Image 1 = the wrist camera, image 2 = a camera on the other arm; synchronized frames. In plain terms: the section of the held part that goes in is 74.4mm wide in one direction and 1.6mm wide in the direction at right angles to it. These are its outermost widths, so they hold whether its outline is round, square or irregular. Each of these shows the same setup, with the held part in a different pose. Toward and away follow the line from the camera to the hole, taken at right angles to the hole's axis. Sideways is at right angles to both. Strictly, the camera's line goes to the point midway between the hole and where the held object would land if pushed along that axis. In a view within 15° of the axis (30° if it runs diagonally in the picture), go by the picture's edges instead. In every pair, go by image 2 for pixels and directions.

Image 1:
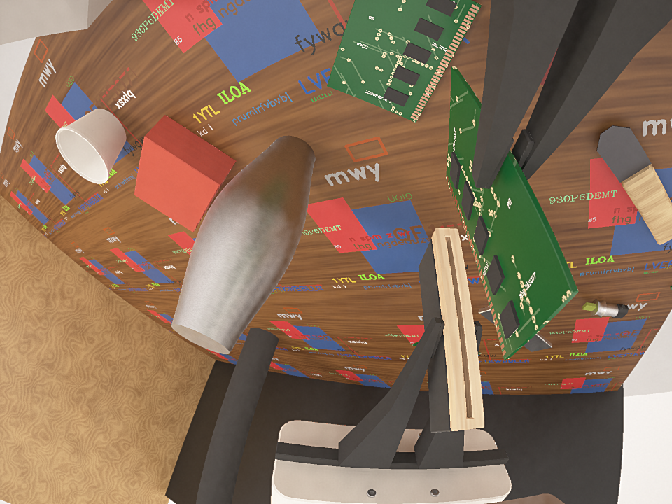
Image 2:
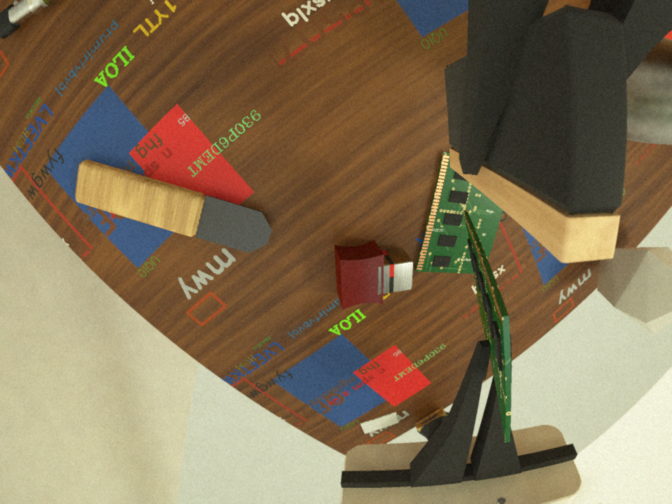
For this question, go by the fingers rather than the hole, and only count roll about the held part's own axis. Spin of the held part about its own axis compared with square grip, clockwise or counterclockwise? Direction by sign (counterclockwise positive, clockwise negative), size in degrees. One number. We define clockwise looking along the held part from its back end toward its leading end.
6.5
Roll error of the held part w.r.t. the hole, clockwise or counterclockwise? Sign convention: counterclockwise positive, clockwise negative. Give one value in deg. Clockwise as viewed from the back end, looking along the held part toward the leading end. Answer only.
6.6
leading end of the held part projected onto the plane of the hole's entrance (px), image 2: (481, 180)

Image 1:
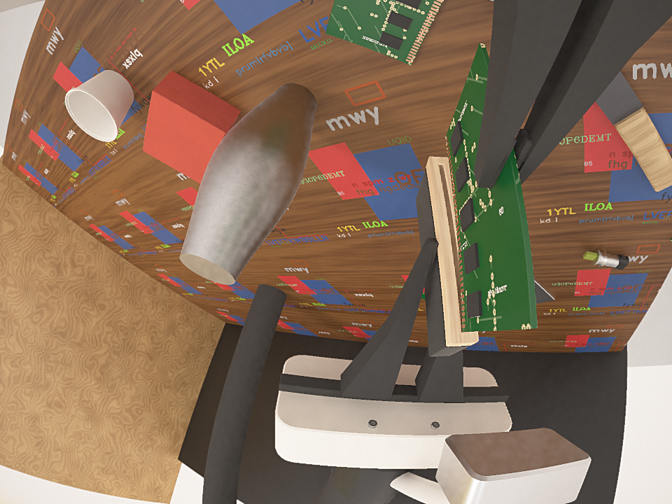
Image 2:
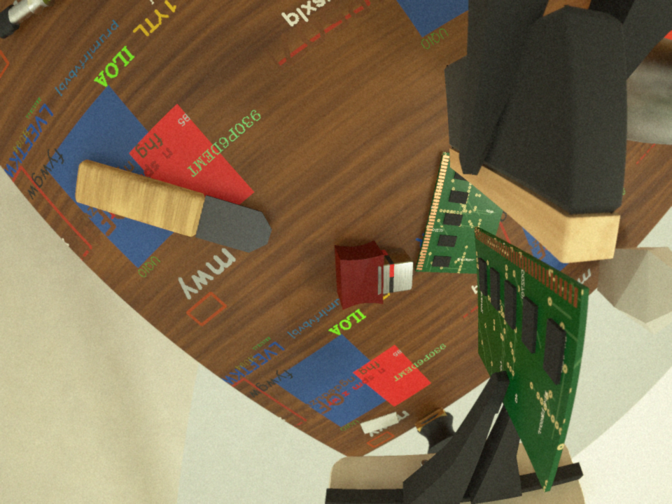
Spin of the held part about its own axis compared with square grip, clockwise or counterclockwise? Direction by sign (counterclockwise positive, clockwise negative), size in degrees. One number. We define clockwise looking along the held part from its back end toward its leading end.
0.7
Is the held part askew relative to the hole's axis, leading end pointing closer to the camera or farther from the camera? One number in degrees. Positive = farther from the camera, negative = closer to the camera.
9.3
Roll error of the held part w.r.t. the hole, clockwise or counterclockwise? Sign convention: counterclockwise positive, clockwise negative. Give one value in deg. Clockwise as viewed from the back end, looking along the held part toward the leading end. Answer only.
0.0
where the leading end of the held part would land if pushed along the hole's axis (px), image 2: (515, 195)

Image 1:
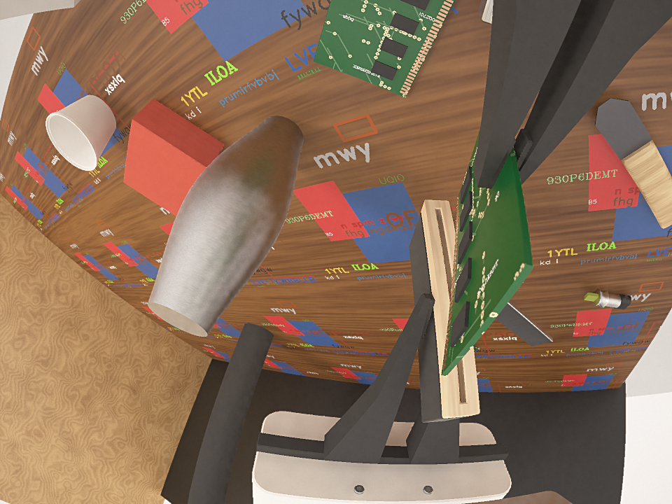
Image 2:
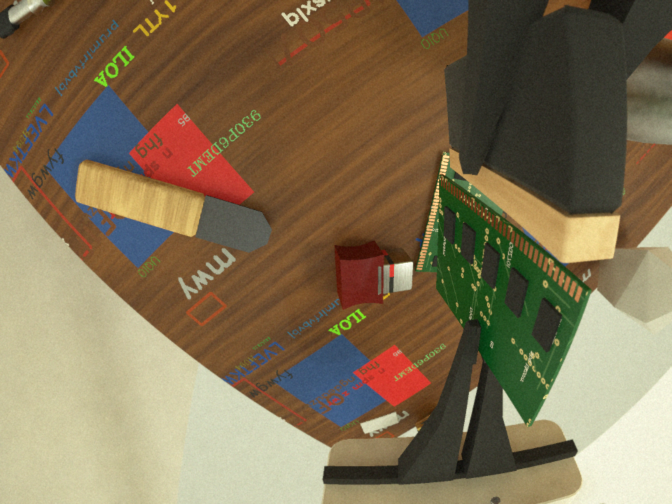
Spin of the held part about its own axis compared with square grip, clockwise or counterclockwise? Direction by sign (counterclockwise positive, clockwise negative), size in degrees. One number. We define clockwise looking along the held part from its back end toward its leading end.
-14.8
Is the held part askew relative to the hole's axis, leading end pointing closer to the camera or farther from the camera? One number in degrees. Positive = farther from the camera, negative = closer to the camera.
-7.6
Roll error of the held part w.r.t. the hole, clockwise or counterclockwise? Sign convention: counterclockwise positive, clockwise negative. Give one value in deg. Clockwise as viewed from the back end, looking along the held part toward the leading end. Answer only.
-14.9
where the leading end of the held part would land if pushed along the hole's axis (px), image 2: (498, 188)
